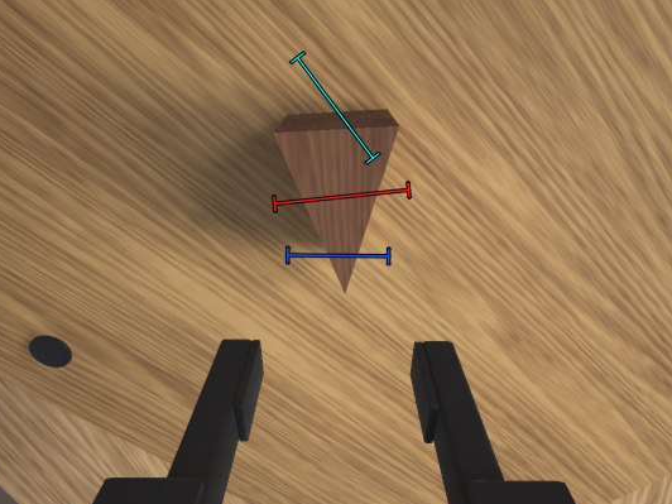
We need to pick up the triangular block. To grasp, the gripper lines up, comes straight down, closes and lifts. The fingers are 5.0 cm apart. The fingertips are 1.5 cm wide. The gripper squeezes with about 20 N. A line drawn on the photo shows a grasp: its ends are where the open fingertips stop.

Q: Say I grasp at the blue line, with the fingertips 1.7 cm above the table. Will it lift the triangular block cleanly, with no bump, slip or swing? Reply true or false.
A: true
